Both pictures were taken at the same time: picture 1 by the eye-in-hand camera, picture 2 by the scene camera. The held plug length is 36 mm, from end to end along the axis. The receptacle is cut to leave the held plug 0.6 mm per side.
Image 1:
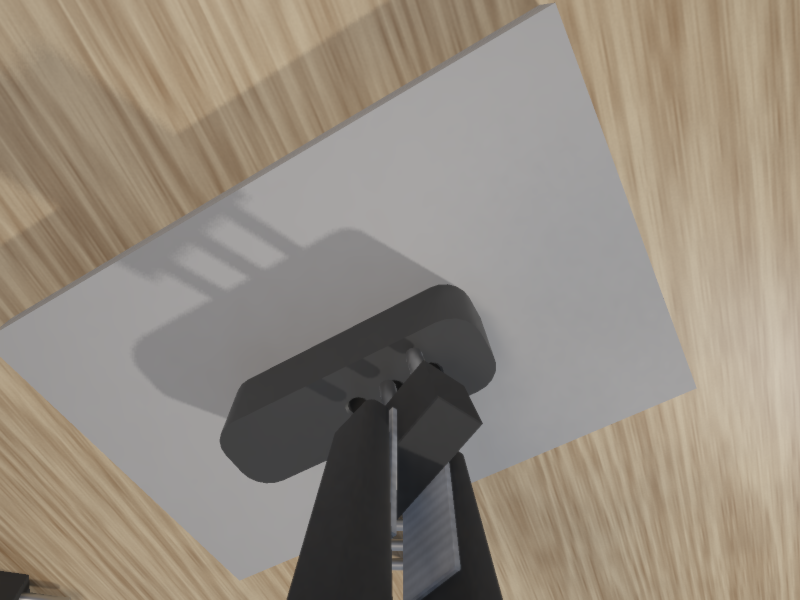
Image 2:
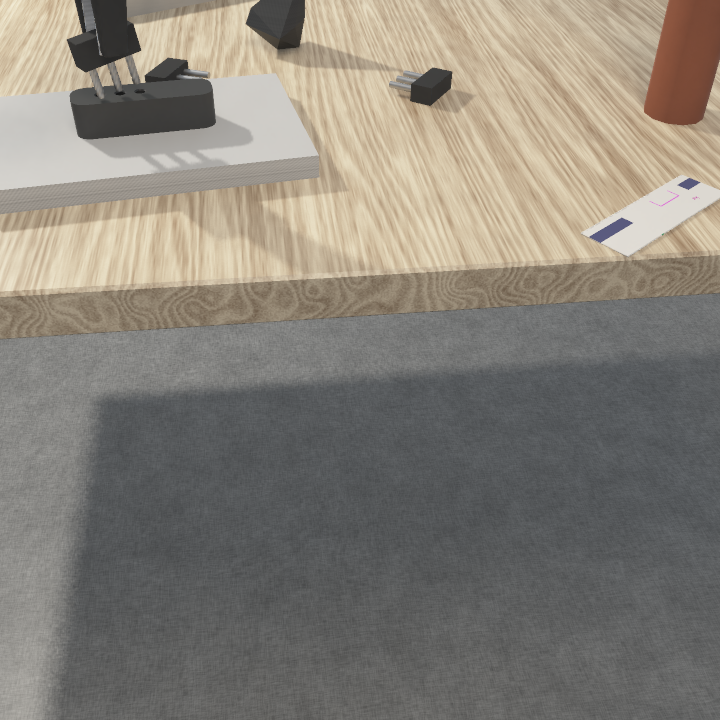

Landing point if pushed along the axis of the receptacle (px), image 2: [120, 95]
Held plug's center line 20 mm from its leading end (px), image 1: [397, 428]
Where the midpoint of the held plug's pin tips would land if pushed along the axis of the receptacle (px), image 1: [387, 379]
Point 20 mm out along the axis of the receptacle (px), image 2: [114, 60]
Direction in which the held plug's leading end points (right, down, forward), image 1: [-0.15, -0.37, 0.92]
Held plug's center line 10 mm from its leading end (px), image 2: [114, 74]
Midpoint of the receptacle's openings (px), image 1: [393, 390]
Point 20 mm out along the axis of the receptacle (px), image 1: [395, 437]
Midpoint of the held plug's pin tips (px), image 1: [387, 387]
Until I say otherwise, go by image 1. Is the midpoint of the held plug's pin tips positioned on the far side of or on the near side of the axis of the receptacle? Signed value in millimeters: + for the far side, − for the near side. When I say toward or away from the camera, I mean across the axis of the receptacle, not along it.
-4
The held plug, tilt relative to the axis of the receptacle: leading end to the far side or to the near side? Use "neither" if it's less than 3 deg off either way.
Far side
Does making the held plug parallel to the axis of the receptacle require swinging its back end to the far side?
Yes
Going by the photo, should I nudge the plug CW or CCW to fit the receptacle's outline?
Nudge it 23° CW.
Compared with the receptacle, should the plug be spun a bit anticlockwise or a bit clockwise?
clockwise
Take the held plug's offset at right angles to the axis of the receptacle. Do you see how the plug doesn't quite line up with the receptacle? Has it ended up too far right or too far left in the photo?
It's ended up too far left.
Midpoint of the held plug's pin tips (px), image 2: [119, 89]
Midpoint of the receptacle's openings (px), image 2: [120, 92]
